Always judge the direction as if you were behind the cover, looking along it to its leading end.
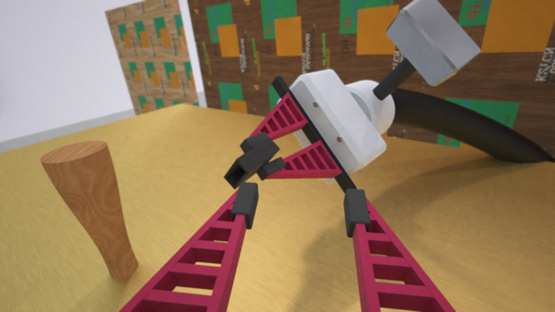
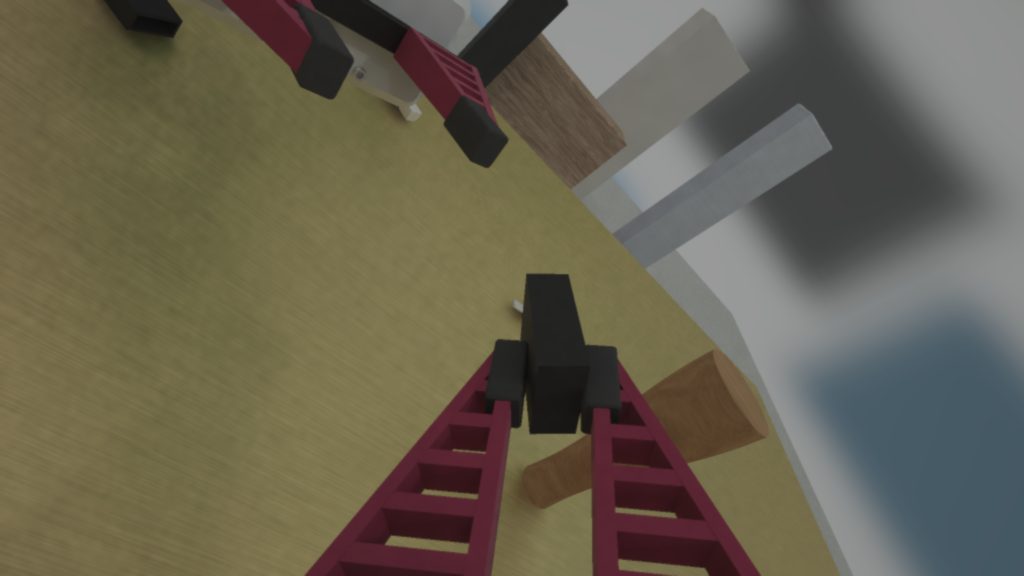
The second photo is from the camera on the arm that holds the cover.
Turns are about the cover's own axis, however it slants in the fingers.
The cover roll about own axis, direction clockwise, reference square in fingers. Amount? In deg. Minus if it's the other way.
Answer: 4.4

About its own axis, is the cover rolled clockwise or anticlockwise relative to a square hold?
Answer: clockwise
